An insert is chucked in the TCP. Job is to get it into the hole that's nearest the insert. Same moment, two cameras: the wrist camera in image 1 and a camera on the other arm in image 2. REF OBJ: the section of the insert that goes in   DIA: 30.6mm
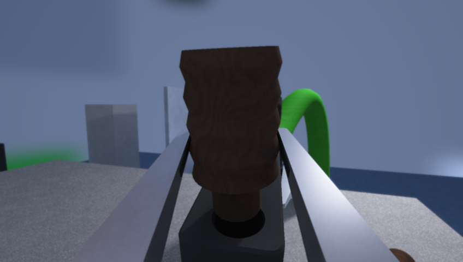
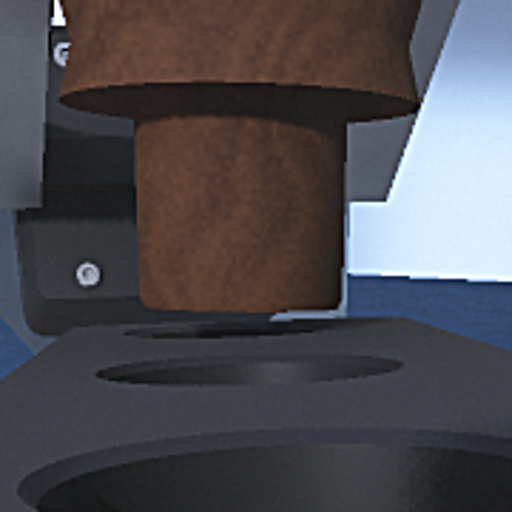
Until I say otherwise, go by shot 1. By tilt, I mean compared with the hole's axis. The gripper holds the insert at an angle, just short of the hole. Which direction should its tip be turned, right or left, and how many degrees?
Left, 2 degrees
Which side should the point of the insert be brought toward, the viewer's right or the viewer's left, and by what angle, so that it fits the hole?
The viewer's left, 2°
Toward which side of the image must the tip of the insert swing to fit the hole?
Left
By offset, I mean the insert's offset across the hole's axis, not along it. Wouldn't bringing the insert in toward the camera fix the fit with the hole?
Yes
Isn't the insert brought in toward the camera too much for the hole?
No
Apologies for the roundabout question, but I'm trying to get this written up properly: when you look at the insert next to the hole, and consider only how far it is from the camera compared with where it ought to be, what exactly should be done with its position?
Move it closer to the camera
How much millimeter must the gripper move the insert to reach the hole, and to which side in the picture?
0.9 mm to the right
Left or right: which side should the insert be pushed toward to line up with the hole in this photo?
right
